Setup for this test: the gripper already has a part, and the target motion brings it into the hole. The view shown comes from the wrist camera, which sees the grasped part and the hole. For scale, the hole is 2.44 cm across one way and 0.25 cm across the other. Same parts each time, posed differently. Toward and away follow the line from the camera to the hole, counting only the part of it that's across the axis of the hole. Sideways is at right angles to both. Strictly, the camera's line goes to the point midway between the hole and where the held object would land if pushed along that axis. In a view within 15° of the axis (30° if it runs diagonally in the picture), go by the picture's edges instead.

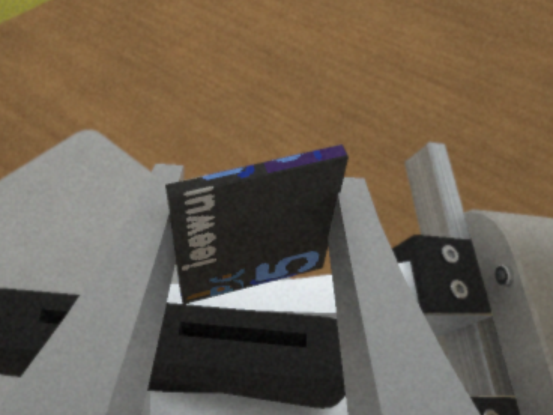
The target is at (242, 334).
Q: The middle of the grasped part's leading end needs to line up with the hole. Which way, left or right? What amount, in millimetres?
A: left, 2 mm
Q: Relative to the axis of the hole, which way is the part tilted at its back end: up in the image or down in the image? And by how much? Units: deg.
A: up, 7°
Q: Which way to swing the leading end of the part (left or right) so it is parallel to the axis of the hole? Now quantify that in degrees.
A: right, 1°

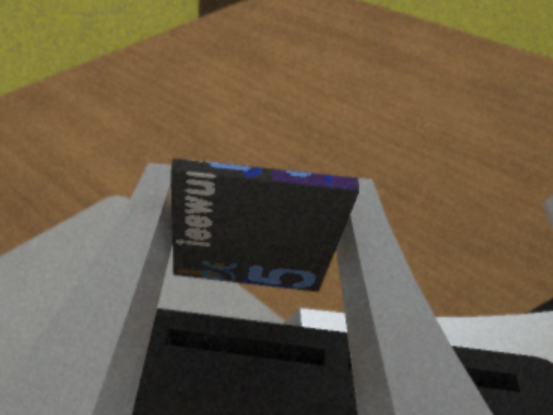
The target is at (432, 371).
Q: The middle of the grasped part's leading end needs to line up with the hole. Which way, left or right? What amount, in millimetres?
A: right, 31 mm
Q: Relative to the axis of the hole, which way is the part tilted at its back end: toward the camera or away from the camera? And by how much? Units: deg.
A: toward, 3°
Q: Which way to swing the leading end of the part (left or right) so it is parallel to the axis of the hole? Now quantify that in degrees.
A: right, 4°

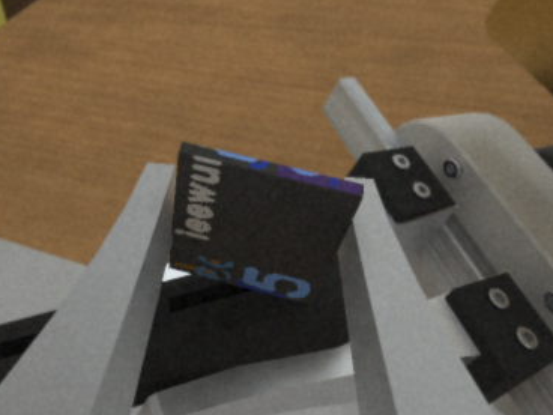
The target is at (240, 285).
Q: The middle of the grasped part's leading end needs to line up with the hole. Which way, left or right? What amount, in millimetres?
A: 0 mm
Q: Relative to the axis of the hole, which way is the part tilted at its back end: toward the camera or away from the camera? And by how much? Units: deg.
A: away, 1°
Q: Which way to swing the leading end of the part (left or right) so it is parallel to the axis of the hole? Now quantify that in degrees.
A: right, 6°

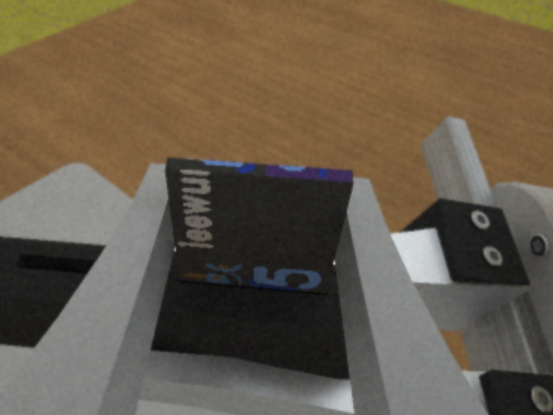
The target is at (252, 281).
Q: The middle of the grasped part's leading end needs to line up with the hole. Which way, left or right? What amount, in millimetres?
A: 0 mm
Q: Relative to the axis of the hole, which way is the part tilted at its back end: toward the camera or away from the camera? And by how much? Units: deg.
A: 0°
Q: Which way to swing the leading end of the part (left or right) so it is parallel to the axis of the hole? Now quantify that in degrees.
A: 0°

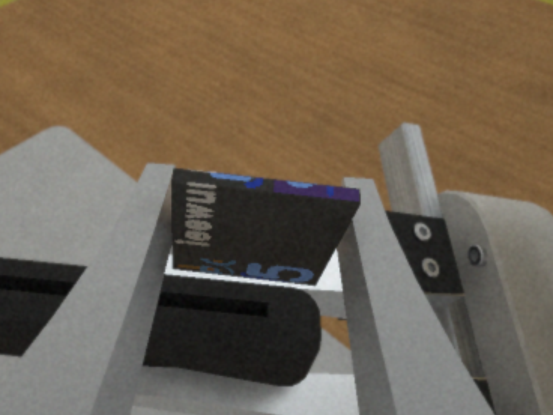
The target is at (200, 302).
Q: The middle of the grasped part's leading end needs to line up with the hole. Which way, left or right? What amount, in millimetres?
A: left, 7 mm
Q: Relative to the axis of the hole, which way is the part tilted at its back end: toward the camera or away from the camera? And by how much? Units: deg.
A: toward, 1°
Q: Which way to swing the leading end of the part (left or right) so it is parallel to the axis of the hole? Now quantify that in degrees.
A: right, 3°

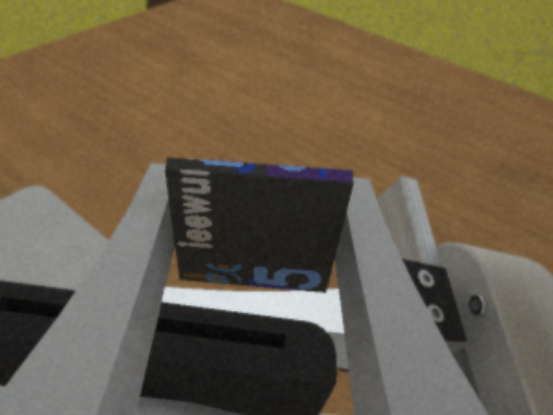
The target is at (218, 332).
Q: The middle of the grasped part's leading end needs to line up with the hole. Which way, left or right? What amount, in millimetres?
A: left, 4 mm
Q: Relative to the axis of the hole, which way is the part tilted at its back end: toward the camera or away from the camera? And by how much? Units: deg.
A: toward, 3°
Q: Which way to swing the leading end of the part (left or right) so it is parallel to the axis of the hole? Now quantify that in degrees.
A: left, 5°
